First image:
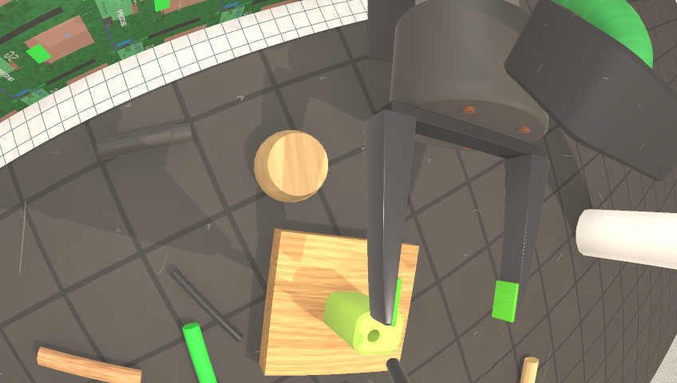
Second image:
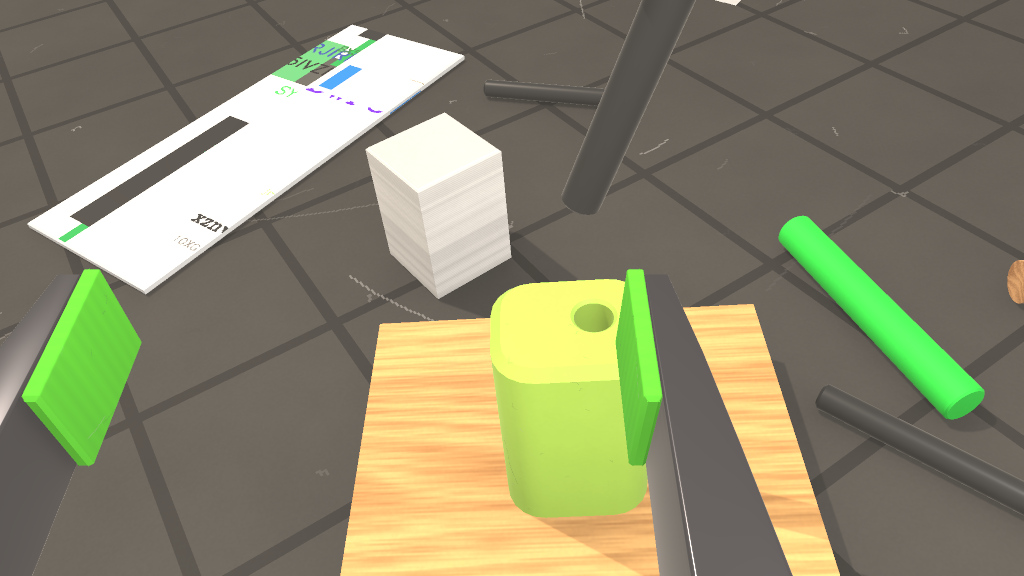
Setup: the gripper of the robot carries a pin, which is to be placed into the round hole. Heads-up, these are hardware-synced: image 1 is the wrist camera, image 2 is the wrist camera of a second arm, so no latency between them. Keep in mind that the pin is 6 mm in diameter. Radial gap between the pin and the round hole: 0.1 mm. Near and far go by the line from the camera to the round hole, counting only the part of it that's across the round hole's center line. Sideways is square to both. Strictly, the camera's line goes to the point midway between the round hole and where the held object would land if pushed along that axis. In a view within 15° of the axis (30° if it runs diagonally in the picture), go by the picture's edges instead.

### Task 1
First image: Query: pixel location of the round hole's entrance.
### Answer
(374, 336)
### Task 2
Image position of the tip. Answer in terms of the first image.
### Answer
(392, 363)
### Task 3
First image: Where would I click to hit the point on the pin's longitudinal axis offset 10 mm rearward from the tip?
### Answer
(396, 372)
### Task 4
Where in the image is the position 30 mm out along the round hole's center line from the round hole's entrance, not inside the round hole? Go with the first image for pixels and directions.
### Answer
(409, 360)
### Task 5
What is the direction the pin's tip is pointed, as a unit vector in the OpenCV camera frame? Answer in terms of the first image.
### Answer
[-0.04, 0.03, 1.00]
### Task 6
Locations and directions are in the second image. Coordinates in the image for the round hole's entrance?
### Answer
(593, 315)
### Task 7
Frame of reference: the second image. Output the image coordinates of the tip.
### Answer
(579, 204)
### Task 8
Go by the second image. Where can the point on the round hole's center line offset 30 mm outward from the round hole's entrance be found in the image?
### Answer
(594, 155)
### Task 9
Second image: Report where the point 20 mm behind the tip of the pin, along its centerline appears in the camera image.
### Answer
(630, 87)
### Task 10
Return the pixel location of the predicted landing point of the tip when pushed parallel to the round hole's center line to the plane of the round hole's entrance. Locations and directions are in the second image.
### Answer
(580, 284)
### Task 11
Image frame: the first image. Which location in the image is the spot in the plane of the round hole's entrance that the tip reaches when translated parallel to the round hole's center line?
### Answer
(374, 349)
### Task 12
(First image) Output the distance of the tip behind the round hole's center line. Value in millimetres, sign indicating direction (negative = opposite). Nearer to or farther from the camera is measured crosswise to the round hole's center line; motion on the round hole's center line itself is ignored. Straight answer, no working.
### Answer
+5.2
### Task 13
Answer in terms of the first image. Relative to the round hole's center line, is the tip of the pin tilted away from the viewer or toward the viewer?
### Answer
Away
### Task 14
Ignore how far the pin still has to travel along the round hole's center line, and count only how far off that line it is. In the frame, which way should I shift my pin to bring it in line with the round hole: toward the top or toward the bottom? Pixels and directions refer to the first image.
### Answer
top
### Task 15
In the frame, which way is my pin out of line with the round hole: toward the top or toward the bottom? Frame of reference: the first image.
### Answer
bottom
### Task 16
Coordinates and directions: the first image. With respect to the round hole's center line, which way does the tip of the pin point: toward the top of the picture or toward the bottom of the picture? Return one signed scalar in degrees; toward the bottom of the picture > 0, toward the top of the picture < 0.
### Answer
-11
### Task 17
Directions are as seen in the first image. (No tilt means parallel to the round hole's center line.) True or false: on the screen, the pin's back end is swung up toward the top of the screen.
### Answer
False
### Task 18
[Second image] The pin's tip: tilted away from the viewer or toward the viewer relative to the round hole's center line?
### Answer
Toward
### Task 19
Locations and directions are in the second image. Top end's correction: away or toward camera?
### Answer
toward
